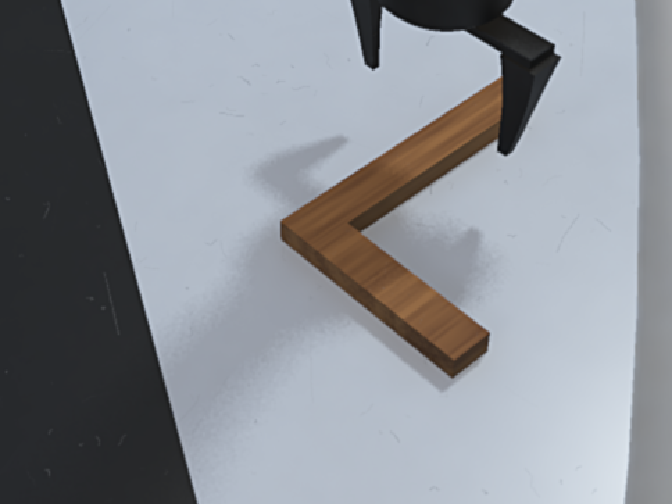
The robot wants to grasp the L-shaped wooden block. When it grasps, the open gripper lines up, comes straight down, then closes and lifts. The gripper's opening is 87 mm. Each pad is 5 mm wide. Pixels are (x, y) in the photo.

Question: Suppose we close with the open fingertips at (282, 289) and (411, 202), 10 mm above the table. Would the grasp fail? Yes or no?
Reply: No
